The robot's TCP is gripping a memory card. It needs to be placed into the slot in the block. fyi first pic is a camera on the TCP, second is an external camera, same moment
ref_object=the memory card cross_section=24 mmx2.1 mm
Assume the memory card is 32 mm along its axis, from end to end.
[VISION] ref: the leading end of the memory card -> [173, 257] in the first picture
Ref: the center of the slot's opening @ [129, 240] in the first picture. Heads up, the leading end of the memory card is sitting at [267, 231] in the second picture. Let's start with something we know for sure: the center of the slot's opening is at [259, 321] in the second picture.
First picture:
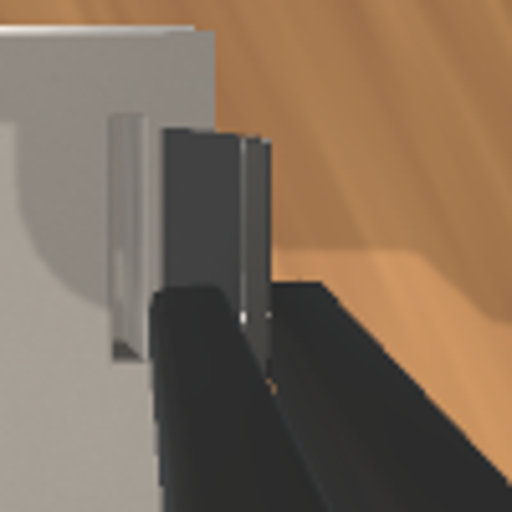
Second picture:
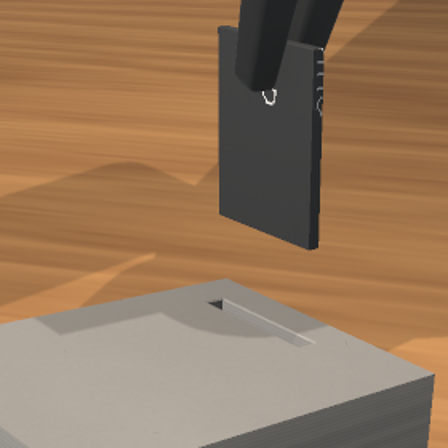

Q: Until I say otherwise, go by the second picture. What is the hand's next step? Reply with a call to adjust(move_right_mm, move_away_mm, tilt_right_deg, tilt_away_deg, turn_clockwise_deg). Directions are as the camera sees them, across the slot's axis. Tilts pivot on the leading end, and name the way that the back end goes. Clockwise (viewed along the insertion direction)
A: adjust(-0.7, -0.5, 2, 1, 0)

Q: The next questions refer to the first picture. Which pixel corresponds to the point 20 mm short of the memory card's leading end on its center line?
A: [220, 285]

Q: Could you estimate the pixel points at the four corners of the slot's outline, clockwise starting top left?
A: [112, 117], [146, 117], [145, 360], [112, 362]

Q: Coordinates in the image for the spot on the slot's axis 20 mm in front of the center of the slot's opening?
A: [172, 262]

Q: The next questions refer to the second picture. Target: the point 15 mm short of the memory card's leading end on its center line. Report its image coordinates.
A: [268, 143]

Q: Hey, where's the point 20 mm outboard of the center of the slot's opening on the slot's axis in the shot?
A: [263, 209]

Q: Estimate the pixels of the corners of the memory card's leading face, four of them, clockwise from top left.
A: [219, 215], [228, 213], [318, 248], [308, 251]

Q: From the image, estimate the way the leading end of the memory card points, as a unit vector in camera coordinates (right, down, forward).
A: [-0.06, 0.91, 0.41]

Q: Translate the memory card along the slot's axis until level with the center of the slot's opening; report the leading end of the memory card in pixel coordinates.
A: [263, 320]

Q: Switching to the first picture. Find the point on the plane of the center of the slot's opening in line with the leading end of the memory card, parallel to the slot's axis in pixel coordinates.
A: [138, 240]
